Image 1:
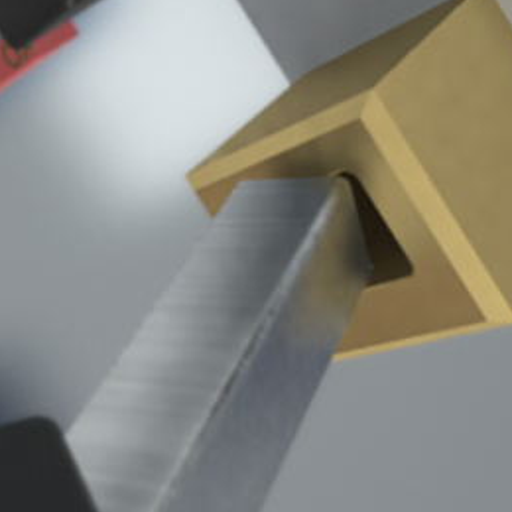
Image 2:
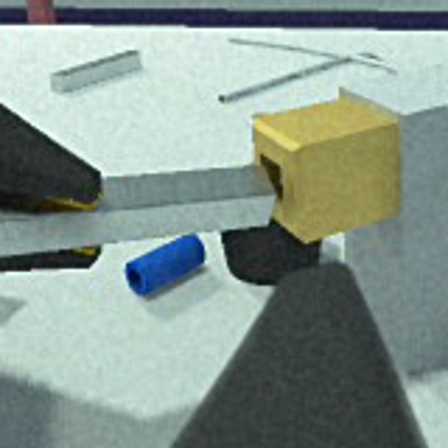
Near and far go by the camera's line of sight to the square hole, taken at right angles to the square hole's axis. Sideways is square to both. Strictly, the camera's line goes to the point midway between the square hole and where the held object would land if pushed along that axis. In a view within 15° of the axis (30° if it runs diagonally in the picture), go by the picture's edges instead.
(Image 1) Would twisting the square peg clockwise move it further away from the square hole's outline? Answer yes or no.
Yes
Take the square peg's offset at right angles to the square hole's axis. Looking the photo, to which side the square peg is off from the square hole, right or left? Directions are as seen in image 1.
Left
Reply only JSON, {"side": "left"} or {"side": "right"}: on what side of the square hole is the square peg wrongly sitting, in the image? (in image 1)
{"side": "left"}
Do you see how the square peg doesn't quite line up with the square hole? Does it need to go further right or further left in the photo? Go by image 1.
It needs to go further right.
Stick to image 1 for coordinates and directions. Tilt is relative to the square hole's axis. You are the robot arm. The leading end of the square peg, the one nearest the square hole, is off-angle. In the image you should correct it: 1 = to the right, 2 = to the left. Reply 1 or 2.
1
